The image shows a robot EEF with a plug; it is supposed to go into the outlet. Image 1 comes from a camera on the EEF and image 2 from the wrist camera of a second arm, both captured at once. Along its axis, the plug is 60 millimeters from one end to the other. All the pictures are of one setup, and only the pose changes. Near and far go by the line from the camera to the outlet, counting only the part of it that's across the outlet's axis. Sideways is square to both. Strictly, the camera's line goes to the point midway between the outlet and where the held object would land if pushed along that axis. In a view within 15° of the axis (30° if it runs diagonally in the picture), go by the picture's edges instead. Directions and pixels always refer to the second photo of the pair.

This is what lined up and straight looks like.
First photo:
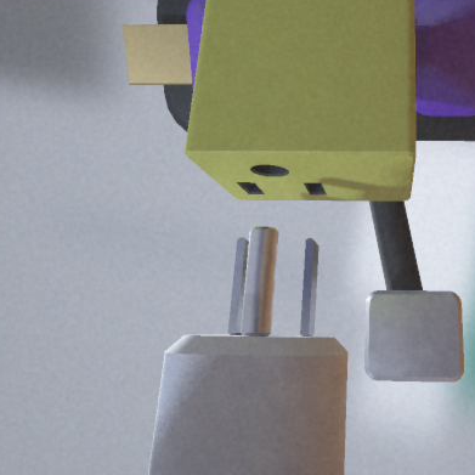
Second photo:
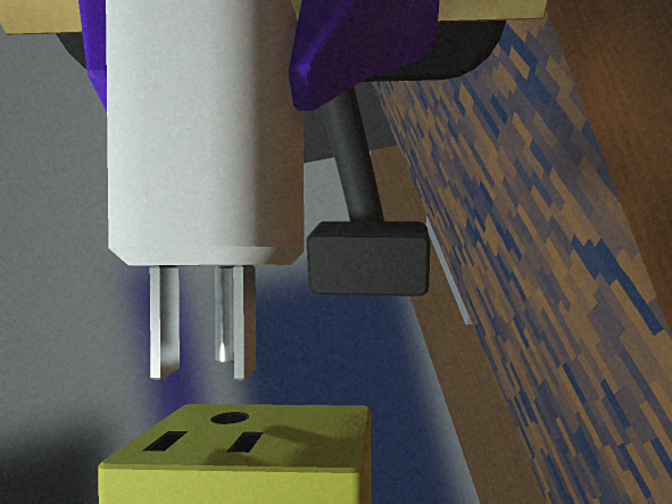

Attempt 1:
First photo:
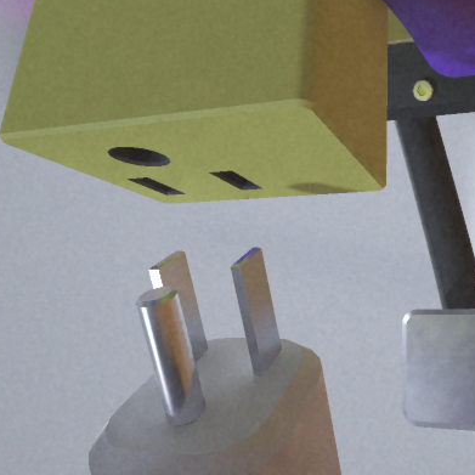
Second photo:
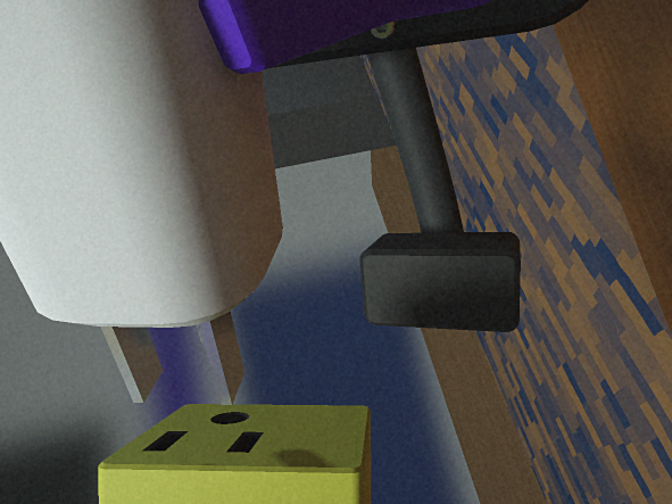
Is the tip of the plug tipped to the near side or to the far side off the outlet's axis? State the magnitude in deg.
30.3° to the far side
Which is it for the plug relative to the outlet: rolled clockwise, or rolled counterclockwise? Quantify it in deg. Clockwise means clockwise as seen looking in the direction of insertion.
0.9° clockwise
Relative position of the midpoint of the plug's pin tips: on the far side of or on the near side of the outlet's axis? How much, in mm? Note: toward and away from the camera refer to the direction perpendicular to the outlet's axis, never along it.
4.8 mm to the near side
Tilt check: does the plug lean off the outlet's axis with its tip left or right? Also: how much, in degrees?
11.0° right
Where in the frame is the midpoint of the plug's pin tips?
(203, 364)
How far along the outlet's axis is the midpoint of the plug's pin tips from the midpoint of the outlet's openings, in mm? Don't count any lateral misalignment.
12.1 mm

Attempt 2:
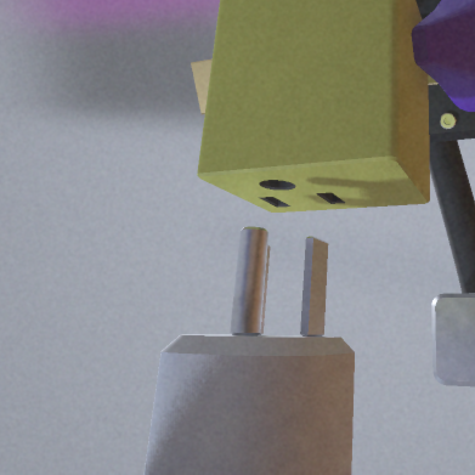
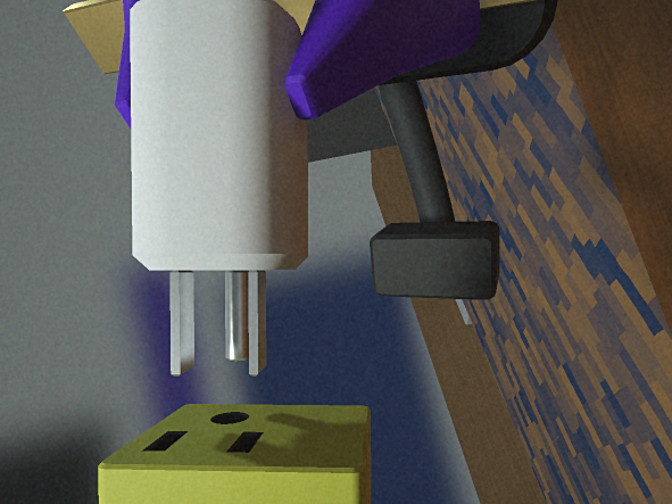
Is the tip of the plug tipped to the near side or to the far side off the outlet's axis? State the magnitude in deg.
0.0°
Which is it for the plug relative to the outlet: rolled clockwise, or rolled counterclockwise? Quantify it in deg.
2.8° counterclockwise
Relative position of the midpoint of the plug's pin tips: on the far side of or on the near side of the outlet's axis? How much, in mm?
5.6 mm to the far side
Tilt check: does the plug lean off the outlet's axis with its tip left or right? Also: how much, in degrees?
0.0°
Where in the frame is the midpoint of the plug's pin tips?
(229, 365)
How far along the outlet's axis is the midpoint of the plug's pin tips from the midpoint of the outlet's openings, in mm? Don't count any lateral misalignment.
9.5 mm

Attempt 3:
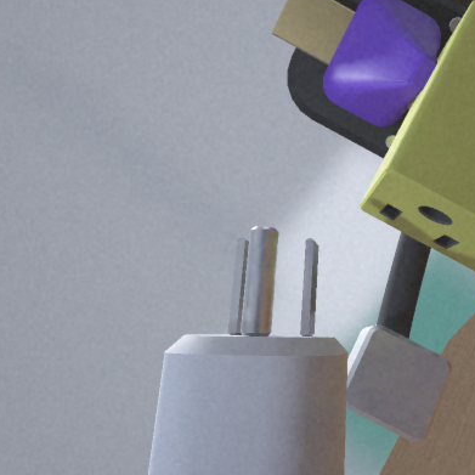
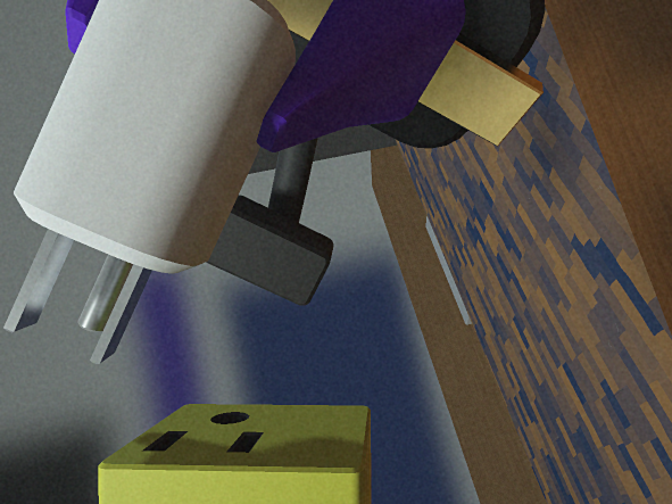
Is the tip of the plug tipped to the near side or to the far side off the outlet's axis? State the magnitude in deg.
12.1° to the far side
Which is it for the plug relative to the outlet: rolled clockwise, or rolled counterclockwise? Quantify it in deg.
13.4° counterclockwise
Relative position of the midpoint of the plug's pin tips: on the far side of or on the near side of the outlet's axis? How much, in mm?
10.9 mm to the far side
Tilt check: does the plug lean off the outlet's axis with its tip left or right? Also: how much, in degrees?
22.4° left
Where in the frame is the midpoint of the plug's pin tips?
(76, 335)
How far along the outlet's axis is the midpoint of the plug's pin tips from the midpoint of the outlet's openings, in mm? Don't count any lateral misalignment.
15.8 mm
